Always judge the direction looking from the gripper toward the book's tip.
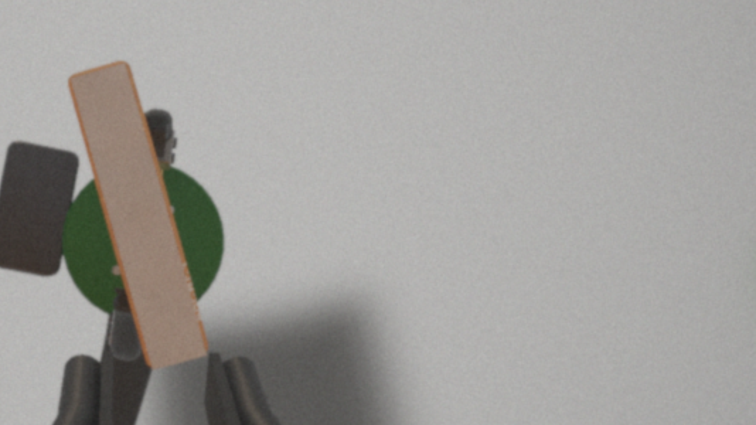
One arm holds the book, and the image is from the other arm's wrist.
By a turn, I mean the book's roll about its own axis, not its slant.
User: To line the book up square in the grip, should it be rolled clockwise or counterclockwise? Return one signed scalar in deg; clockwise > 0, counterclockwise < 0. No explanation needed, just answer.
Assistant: -24
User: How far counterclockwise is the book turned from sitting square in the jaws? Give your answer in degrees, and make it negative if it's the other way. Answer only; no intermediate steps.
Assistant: -24
